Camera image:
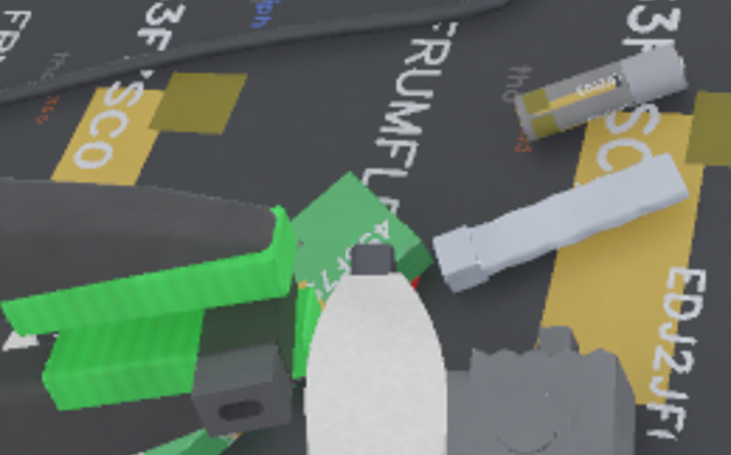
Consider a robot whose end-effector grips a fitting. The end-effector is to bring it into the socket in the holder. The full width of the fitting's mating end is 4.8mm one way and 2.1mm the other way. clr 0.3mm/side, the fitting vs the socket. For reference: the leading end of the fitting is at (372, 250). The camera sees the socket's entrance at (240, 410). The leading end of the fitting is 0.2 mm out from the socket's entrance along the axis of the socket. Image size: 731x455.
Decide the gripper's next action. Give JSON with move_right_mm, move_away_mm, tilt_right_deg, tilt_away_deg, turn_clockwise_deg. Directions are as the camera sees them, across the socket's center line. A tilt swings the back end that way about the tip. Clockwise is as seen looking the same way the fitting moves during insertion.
{"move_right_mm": -13.7, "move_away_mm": 25.0, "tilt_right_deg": 0, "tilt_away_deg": -1, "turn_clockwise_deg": -15}
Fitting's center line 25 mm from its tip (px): (376, 439)
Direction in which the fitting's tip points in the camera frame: [-0.02, -0.52, 0.85]
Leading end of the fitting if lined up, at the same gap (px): (240, 411)
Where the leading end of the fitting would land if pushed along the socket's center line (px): (372, 249)
